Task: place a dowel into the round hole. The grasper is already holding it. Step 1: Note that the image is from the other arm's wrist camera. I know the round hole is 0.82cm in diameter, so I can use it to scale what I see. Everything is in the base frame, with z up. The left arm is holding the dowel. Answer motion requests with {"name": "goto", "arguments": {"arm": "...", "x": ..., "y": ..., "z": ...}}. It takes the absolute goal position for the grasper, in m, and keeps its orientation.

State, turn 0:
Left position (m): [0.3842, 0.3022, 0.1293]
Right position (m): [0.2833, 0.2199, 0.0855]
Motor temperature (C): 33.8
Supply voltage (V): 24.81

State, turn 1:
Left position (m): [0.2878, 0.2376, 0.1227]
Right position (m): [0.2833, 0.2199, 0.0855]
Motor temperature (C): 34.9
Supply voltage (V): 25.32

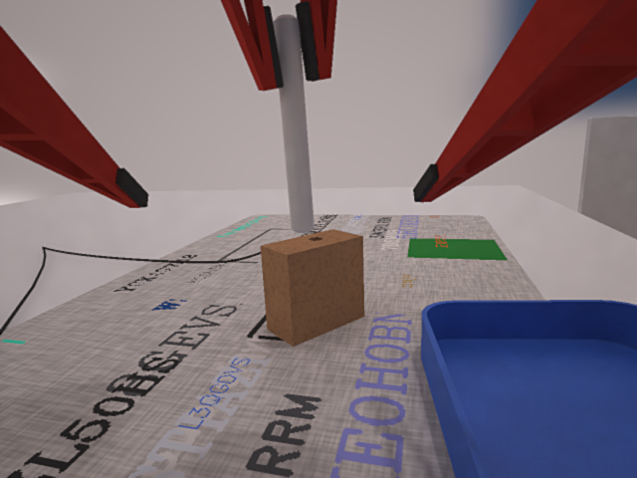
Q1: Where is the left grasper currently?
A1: [0.2878, 0.2376, 0.1227]
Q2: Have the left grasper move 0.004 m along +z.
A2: {"name": "goto", "arguments": {"arm": "left", "x": 0.2878, "y": 0.2376, "z": 0.1267}}
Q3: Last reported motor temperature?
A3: 34.9 C
